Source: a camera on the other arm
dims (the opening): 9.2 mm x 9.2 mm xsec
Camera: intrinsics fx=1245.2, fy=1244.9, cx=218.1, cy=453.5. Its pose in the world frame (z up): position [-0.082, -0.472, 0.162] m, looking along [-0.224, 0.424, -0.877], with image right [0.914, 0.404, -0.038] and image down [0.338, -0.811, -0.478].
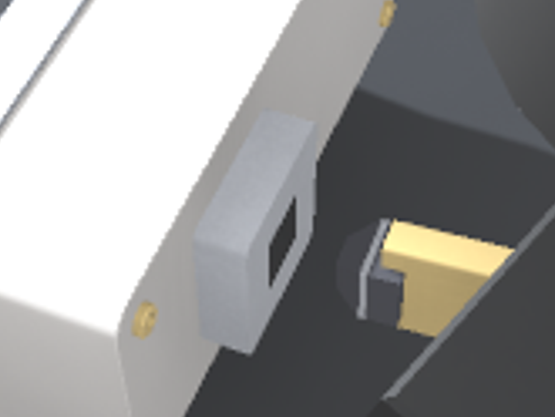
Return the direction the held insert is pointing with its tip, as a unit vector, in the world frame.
[-1.00, -0.04, -0.05]

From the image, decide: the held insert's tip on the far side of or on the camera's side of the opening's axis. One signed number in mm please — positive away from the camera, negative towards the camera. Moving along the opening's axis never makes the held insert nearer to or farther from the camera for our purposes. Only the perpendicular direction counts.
0.0

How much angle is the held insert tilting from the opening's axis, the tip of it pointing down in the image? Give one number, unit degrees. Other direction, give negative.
4

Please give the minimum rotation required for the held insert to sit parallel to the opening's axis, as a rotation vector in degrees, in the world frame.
[0, 3, -2]

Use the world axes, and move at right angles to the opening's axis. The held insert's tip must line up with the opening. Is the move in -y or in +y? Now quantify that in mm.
0.0 mm

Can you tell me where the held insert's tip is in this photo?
(341, 261)

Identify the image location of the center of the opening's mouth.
(282, 242)

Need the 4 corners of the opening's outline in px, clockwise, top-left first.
(296, 192), (295, 238), (268, 290), (268, 246)

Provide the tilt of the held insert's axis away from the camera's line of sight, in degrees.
79°

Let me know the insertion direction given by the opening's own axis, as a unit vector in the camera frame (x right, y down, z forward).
[-0.91, -0.34, 0.22]

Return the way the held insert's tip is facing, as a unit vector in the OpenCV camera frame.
[-0.93, -0.28, 0.25]

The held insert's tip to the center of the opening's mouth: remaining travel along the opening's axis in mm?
8.1 mm

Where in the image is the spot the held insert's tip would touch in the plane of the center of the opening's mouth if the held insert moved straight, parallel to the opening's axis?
(282, 242)

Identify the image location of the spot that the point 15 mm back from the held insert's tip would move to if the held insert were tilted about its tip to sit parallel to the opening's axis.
(455, 298)
